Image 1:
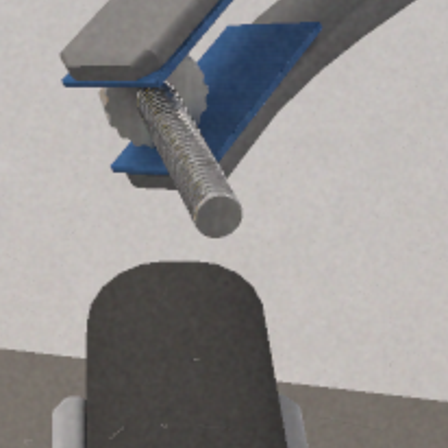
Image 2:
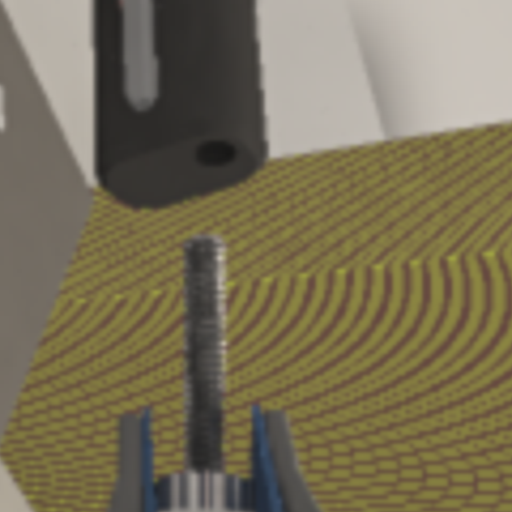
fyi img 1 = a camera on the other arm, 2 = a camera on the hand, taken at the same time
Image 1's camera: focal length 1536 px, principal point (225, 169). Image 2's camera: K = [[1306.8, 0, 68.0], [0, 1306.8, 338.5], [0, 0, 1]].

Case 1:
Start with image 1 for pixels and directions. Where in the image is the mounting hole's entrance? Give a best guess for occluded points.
(195, 304)

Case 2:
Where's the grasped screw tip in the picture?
(218, 216)

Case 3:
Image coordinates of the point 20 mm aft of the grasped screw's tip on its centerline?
(181, 145)

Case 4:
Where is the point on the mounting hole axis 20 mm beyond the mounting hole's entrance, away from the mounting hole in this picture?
(183, 200)

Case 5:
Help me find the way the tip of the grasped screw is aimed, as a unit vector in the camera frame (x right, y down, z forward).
[0.24, 0.42, -0.87]

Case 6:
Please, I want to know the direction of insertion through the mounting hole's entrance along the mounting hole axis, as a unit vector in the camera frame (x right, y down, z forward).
[0.08, 0.53, -0.85]

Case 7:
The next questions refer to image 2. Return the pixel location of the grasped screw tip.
(203, 241)

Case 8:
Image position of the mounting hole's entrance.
(214, 154)

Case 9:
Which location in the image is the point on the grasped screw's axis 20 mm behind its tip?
(203, 374)

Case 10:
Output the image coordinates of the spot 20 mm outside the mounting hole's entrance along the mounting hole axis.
(221, 264)

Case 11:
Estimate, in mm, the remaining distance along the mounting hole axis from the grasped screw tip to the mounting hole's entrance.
18.0 mm

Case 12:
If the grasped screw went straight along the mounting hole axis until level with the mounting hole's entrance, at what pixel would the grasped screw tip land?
(198, 142)

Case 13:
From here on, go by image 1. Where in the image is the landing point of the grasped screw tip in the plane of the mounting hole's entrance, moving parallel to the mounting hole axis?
(232, 311)

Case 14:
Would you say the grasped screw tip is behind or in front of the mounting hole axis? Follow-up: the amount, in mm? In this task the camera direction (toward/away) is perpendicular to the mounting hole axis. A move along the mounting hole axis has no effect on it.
1.5 mm behind

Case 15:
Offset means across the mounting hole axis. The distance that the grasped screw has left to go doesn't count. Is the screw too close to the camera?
No.

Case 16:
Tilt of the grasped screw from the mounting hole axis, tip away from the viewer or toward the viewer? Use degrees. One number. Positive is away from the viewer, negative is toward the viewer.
-5

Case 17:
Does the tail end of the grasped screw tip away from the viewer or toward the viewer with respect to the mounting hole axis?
away

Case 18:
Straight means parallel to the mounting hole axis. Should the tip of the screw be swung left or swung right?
It should be swung left.

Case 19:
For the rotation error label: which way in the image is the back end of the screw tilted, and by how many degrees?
Left, 10°
